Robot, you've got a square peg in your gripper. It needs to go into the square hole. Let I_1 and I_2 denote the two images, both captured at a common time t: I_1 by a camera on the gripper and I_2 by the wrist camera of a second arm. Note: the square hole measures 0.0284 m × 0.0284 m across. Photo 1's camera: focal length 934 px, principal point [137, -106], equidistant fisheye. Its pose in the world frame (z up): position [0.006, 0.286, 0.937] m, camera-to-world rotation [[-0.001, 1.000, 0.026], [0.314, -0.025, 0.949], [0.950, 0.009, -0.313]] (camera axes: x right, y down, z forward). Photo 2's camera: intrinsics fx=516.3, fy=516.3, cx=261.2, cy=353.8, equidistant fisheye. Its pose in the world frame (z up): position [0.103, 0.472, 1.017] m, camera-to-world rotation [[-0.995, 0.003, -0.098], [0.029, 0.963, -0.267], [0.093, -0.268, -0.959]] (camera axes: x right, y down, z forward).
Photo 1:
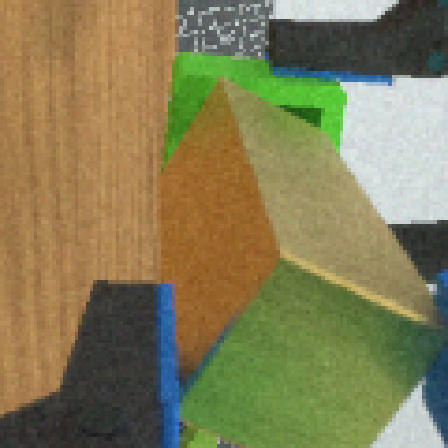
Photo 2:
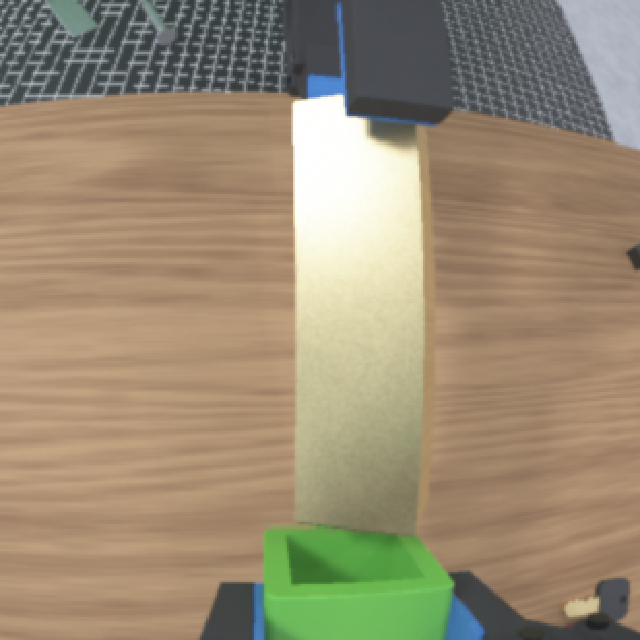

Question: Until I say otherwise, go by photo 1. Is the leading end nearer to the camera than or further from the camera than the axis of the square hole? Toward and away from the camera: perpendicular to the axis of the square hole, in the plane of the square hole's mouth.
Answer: nearer
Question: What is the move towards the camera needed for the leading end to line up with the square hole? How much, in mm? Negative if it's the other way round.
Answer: -5.8
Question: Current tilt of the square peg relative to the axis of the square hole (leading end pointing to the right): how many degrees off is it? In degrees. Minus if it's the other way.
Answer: 0.0
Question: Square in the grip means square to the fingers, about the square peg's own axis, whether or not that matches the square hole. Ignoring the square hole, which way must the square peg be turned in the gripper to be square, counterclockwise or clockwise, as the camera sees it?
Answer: It must be turned counterclockwise in the gripper.
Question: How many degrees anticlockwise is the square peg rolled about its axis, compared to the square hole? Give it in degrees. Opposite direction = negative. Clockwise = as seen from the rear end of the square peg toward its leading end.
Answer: -23.9
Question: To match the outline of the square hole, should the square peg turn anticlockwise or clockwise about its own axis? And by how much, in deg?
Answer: 23.9 degrees anticlockwise
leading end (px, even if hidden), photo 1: [241, 155]
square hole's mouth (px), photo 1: [253, 162]
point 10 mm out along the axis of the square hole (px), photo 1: [258, 176]
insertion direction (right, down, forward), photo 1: [0.01, -0.03, 1.00]
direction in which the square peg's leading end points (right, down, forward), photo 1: [0.01, -0.03, 1.00]
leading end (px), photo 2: [366, 512]
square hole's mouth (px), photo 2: [349, 555]
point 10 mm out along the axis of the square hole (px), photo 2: [351, 515]
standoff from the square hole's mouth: 9.2 mm
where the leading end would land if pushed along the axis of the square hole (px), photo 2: [365, 547]
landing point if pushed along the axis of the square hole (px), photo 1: [237, 142]
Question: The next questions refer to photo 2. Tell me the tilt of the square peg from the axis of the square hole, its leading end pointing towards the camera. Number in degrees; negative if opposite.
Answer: 0.0
